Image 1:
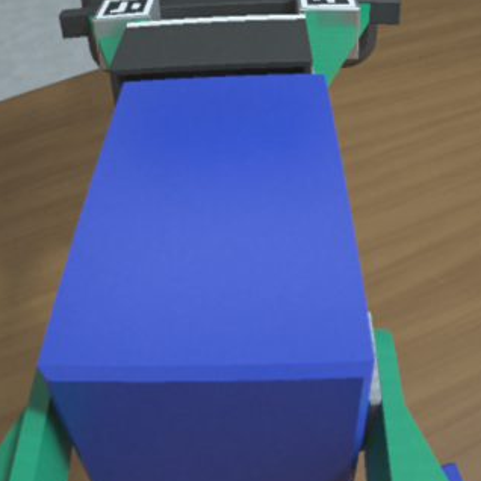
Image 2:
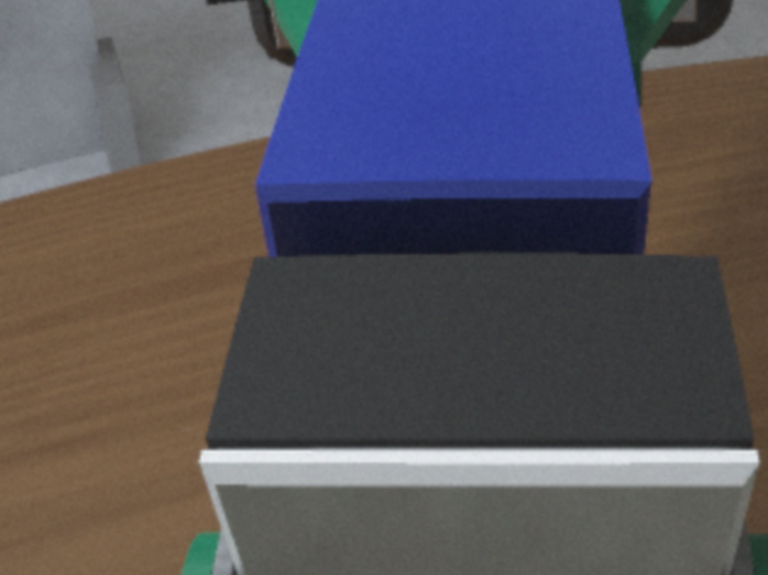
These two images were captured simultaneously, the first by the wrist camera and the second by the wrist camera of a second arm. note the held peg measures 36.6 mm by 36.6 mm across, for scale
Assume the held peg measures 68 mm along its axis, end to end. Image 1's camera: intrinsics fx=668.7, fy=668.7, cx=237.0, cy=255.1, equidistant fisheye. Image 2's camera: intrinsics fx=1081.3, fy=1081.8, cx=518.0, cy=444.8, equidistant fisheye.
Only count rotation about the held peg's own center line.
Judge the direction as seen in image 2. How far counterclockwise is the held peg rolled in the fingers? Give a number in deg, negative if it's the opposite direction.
-4
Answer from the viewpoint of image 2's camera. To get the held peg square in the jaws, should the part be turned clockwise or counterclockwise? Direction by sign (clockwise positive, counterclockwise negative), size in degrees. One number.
-4
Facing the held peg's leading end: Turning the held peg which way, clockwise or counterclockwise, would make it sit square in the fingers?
Counterclockwise
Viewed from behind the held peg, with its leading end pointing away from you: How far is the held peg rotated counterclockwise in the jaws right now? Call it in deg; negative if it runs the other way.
4
